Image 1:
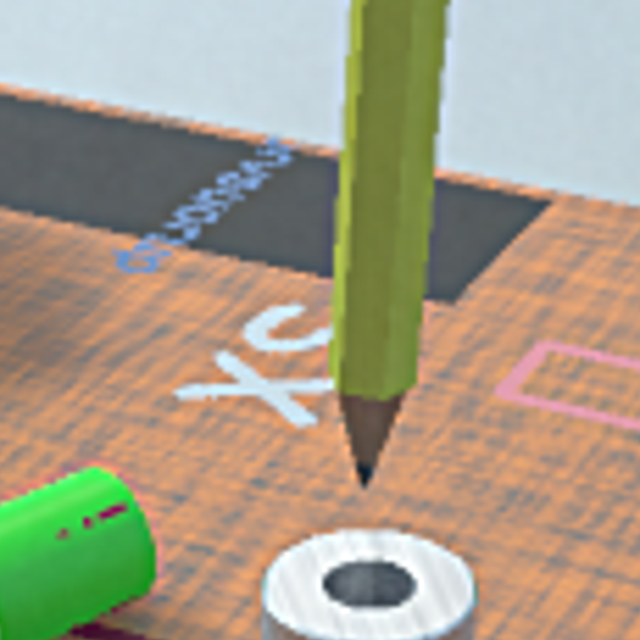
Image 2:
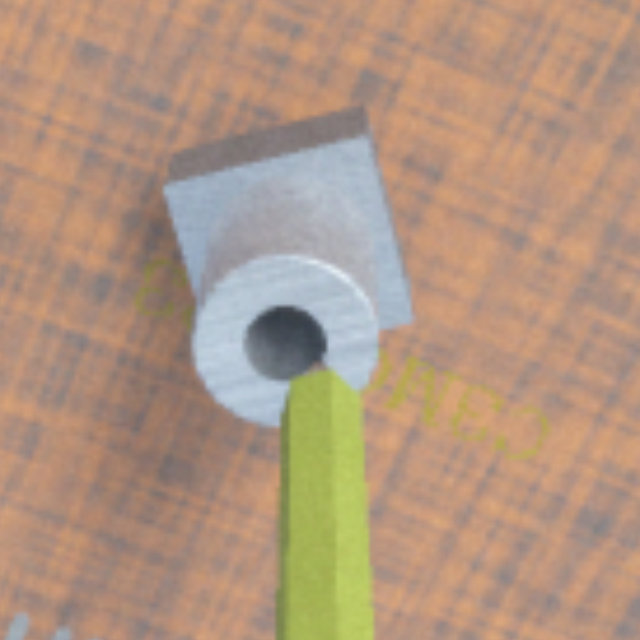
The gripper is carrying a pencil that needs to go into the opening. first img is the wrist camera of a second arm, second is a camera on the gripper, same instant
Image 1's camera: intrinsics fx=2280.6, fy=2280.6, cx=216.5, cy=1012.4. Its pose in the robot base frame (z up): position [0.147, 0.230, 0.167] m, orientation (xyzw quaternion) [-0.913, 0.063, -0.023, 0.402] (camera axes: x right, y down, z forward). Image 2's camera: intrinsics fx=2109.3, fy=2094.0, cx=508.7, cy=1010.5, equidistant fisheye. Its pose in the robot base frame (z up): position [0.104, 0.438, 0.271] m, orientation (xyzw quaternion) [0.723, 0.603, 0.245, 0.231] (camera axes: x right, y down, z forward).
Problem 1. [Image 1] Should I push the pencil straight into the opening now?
Not yet. Move the pencil 1.0 mm to the right and 3.9 mm toward the viewer. Then guide it straight in.
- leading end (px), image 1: (364, 483)
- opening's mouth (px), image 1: (369, 584)
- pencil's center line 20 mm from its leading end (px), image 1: (378, 283)
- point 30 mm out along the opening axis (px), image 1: (382, 289)
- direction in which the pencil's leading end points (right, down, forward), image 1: [-0.02, 0.74, 0.67]
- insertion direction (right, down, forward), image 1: [0.01, 0.74, 0.68]
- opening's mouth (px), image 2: (285, 344)
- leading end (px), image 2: (320, 364)
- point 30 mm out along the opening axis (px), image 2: (279, 450)
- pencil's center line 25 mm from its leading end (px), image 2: (321, 463)
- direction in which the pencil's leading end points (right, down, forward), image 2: [-0.08, -0.65, 0.75]
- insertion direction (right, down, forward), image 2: [-0.07, -0.63, 0.77]
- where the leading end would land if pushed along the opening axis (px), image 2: (320, 336)
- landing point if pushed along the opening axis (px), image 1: (361, 562)
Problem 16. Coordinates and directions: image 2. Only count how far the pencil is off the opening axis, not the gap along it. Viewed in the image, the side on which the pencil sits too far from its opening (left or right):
Right
